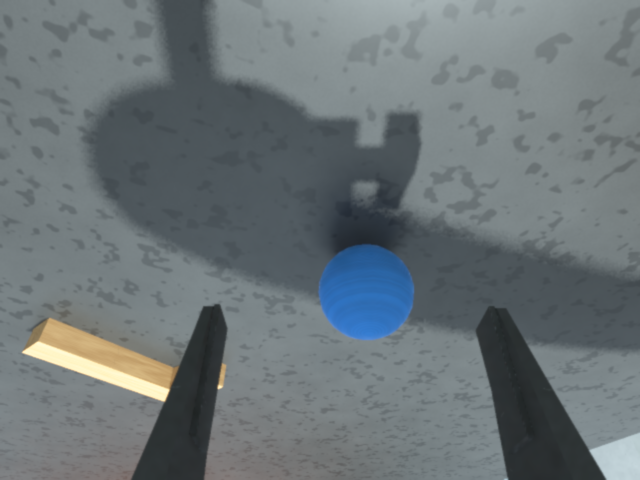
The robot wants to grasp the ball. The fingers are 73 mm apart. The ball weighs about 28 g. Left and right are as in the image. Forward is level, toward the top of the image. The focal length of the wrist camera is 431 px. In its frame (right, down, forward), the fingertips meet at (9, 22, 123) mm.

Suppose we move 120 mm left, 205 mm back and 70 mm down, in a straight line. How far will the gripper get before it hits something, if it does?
About 209 mm

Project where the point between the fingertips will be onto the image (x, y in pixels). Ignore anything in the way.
(172, 379)

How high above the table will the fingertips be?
5 mm
